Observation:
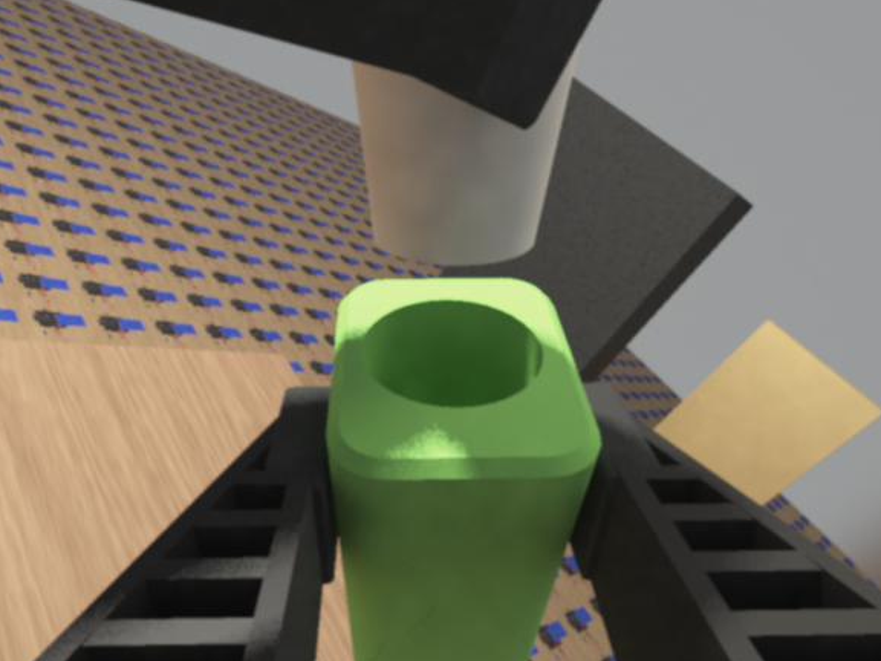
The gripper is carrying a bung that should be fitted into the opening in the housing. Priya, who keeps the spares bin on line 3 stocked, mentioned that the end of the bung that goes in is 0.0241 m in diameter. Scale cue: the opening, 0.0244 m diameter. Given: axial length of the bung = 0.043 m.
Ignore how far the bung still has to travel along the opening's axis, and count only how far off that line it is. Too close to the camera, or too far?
Too far.

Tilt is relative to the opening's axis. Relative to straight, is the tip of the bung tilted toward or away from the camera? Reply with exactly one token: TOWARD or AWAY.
TOWARD

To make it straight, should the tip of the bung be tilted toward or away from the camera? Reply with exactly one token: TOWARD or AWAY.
AWAY

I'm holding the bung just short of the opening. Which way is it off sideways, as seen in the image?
Left.
